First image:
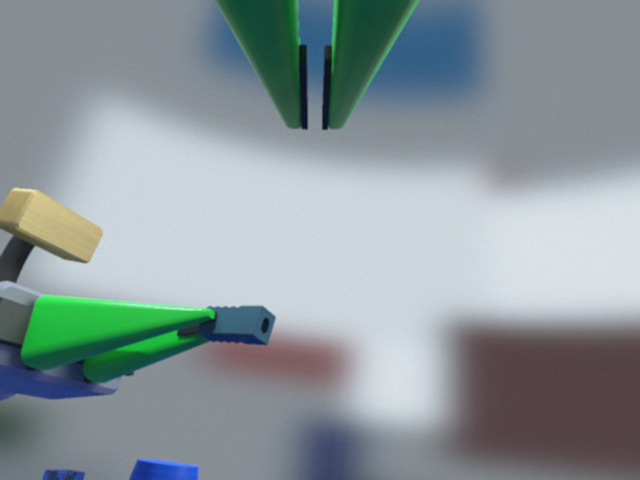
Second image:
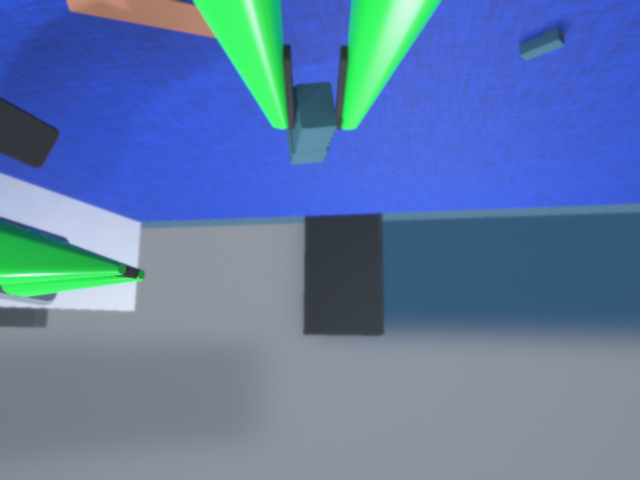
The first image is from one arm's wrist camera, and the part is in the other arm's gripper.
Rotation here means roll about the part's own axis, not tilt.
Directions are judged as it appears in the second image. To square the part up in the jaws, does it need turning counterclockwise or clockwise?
Clockwise
